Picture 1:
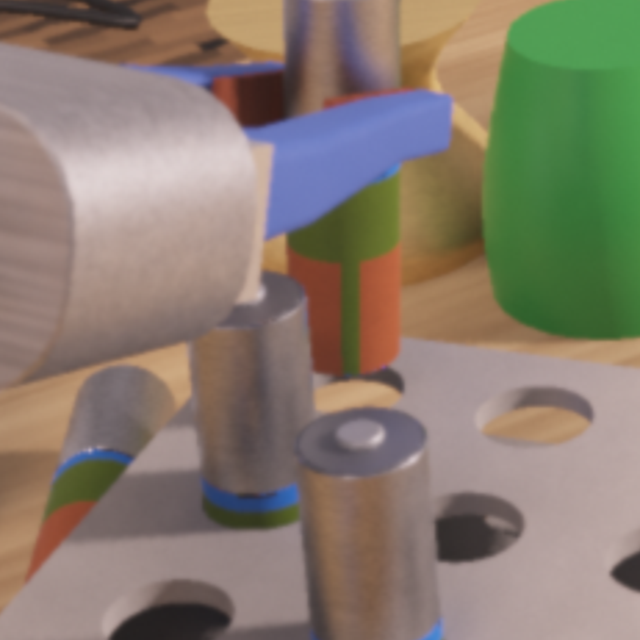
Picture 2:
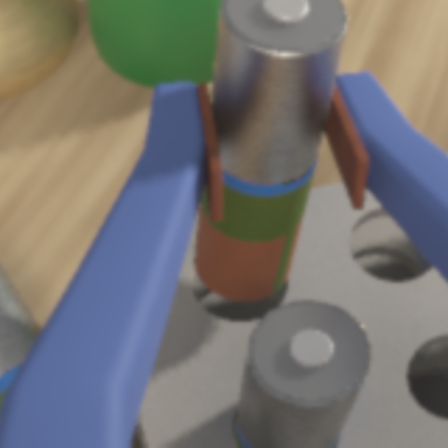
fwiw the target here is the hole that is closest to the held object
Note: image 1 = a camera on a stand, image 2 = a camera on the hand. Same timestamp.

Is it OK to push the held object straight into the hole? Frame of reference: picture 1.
Not yet. Swing the held object's top 4° left, pivoting on its tip. Then push it straight in.
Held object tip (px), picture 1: (343, 350)
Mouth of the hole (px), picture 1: (346, 390)
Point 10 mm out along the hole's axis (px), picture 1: (342, 336)
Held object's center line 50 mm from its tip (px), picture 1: (342, 66)
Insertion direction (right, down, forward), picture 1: [0.05, 0.93, 0.37]
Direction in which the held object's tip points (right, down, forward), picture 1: [-0.02, 0.94, 0.34]
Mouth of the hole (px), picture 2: (239, 281)
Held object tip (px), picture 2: (242, 263)
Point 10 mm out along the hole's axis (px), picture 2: (242, 256)
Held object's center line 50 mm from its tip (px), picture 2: (273, 83)
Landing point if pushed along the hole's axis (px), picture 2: (240, 280)
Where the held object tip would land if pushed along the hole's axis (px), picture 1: (347, 390)
